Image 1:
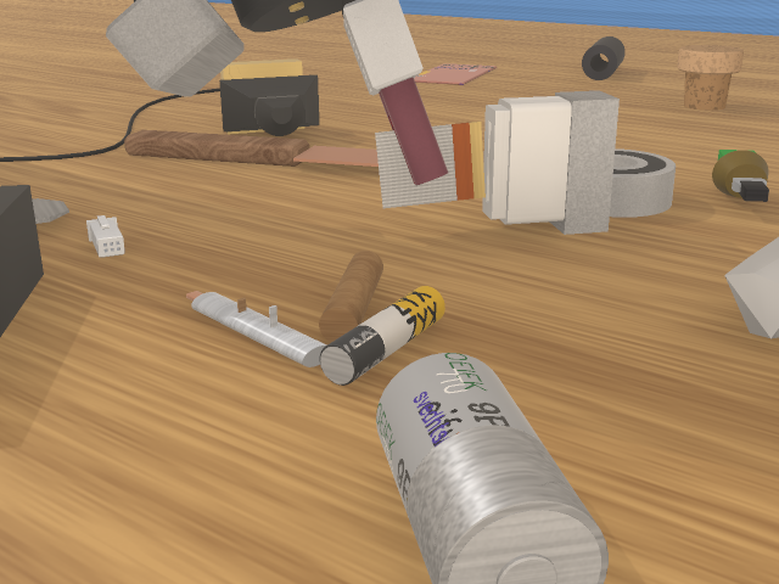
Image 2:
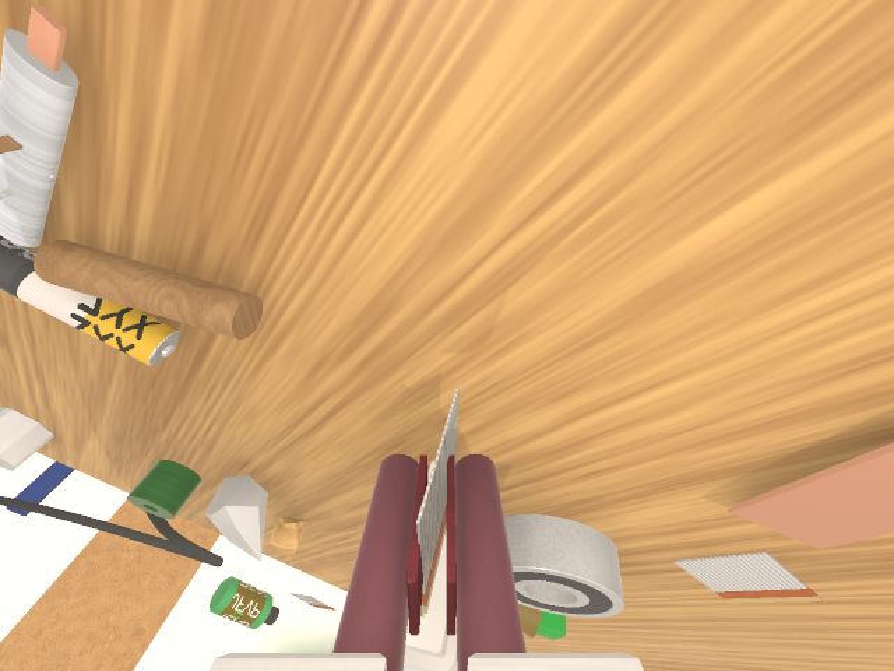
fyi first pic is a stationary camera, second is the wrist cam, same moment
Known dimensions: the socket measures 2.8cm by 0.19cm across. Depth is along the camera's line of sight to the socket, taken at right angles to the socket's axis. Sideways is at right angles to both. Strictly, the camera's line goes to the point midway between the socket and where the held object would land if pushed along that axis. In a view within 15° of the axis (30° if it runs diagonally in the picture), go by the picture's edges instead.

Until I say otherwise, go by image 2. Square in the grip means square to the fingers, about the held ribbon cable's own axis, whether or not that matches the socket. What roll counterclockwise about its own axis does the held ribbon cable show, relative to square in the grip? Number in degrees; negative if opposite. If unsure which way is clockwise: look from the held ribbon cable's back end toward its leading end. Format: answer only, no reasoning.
-13

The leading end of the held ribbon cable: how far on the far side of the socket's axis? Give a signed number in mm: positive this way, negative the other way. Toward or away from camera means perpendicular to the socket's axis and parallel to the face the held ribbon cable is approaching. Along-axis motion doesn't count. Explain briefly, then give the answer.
Image 2: leading end at (441, 541), socket at (435, 539)
Image 1: leading end at (483, 159), socket at (488, 162)
Let g be the gap along the axis, d the offset away from image 2's camera, and s the offset to the right in image 2
s ≈ 1.2 mm
In image 2 it looks -1.0 mm out along the axis: 0.38 g + 0.92 d - 0.01 s = -1.0
In image 1 it looks 1.8 mm out along the axis: 0.96 g - 0.11 d + 0.26 s = 1.8
Solving: g = 1.4 mm, d = -1.6 mm
Answer: -1.6

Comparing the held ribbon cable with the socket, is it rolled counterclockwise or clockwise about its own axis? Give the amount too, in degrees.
1° clockwise

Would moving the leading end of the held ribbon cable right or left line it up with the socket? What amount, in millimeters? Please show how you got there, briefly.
Leading end at (441, 541), socket at (435, 539)
Gap along the axis ≈ 1.4 mm
Pushed straight in, it lands at (442, 543)
Its miss has a component of 5.2 px right
Scale that way ≈ 4.5 px/mm
Offset = 5.2 / 4.5 = 1.2 mm
Answer: 1.2 mm left

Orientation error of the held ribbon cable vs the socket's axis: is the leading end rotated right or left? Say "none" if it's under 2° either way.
Left

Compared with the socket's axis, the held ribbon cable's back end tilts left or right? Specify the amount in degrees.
9° right
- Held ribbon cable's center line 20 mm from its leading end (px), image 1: (425, 166)
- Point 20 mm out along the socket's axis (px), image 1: (431, 165)
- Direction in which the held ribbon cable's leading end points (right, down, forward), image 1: [0.99, -0.11, 0.01]
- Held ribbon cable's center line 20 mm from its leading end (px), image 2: (441, 493)
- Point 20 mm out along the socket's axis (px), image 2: (418, 498)
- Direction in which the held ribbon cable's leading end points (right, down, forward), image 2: [-0.01, 0.83, 0.56]
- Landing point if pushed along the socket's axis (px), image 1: (487, 159)

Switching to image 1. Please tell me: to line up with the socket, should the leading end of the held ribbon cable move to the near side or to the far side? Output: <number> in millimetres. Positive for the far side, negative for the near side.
-1.7

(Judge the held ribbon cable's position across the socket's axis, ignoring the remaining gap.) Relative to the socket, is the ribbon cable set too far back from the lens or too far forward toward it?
Too far back from the lens, 1.7 mm.
